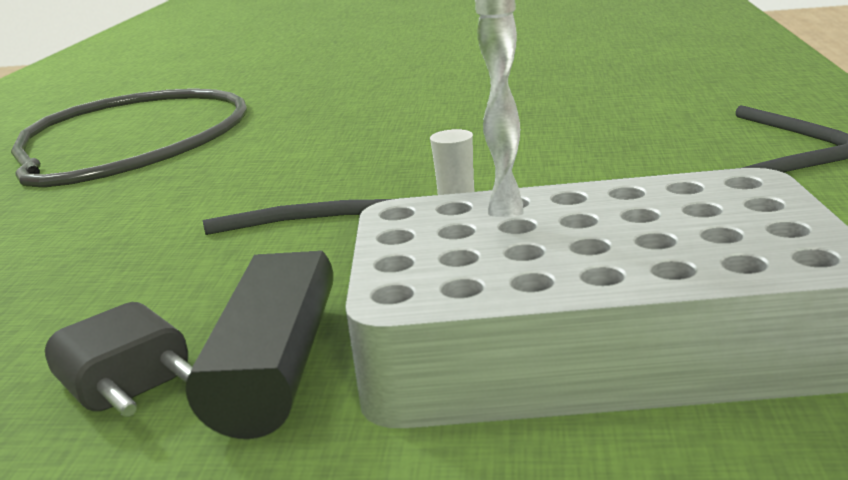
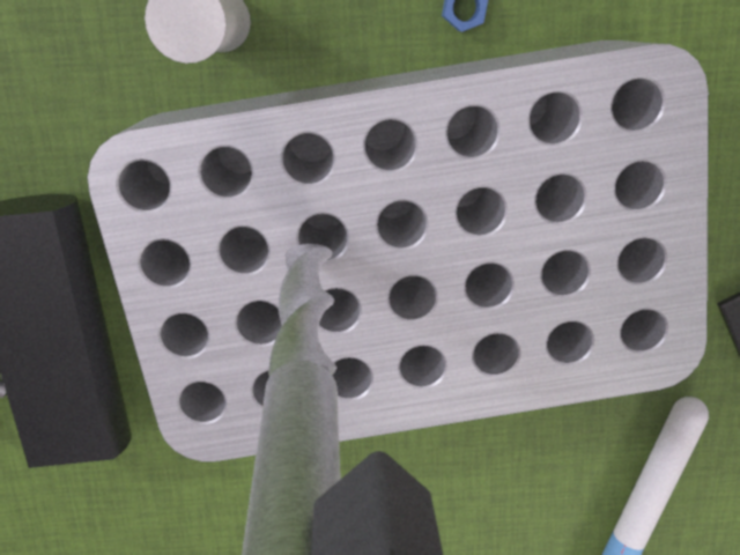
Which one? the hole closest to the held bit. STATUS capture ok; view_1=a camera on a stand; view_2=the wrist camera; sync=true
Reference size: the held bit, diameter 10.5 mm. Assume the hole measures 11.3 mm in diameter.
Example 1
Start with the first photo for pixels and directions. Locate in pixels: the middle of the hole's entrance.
(517, 225)
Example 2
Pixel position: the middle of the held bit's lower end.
(505, 213)
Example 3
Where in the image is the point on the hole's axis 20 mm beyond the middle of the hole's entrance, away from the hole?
(514, 162)
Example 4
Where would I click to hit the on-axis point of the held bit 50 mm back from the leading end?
(497, 46)
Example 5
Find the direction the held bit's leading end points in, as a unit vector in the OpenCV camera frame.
[0.09, 0.89, 0.44]
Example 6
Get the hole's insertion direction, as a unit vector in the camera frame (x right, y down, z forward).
[0.09, 0.91, 0.41]
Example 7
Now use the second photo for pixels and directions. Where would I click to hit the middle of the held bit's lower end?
(308, 254)
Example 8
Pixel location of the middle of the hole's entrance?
(322, 237)
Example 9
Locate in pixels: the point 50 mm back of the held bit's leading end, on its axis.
(303, 361)
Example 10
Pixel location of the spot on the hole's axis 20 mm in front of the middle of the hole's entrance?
(321, 266)
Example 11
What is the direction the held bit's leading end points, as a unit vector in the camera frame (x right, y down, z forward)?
[-0.06, -0.37, 0.93]
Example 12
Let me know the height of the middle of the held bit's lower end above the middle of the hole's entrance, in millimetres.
5 mm
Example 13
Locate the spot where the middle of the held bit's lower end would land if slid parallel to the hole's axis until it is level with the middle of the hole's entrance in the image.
(309, 247)
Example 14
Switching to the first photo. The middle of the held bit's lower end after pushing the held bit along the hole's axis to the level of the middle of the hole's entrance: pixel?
(506, 228)
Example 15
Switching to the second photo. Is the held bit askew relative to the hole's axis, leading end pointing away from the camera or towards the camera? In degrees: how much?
towards, 2°
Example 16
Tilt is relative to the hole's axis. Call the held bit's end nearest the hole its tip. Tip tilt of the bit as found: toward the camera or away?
As found, the tip is tilted 2° toward the camera.
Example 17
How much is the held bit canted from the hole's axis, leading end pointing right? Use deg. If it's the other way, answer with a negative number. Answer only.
-1
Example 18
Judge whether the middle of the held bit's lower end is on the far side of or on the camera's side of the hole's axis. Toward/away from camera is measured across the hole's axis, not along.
far side
